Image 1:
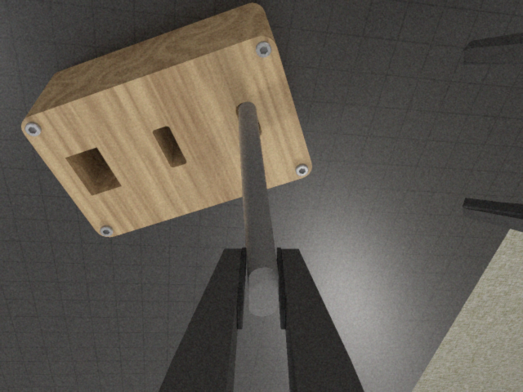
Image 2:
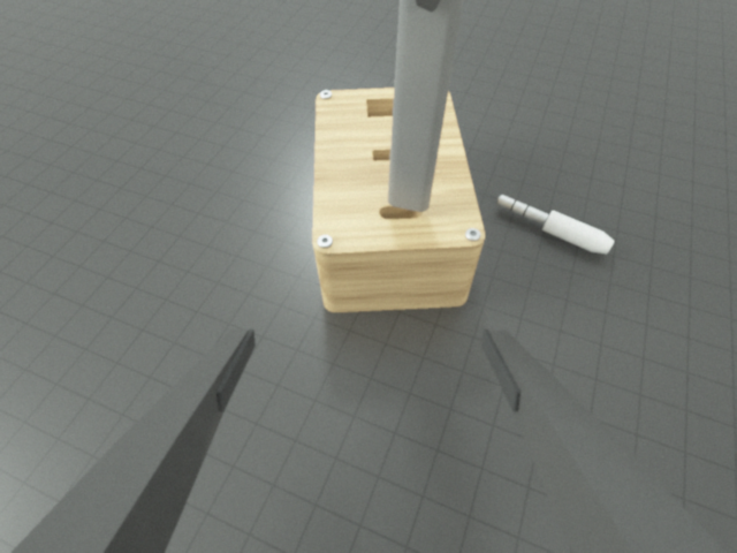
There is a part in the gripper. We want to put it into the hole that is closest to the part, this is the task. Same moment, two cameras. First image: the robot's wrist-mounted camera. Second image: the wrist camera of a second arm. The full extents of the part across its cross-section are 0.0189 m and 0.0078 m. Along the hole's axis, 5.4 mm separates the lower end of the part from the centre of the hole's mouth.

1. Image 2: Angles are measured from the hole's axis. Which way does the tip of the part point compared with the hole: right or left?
Left

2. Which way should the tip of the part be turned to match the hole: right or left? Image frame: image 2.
Right

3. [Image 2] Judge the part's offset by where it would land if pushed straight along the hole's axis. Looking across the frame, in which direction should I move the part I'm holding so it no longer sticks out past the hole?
To the left.

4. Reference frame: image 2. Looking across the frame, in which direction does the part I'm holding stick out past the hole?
To the right.

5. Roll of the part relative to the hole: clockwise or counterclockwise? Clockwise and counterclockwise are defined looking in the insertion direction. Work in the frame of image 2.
clockwise

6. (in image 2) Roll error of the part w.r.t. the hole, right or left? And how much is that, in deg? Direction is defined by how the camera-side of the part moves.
18° left

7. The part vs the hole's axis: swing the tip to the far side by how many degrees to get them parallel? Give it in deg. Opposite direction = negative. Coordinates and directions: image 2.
1

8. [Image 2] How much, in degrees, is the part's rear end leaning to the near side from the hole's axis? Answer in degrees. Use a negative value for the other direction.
-1
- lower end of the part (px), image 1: (247, 121)
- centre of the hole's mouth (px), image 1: (249, 121)
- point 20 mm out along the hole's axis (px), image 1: (252, 144)
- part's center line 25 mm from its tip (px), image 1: (250, 150)
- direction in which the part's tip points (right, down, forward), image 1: [-0.07, -0.59, 0.81]
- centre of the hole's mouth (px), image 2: (400, 211)
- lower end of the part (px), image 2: (408, 202)
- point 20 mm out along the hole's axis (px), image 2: (402, 178)
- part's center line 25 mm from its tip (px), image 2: (413, 157)
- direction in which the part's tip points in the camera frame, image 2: [-0.01, 0.59, 0.81]
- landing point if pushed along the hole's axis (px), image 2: (407, 211)
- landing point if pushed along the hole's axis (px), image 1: (246, 115)
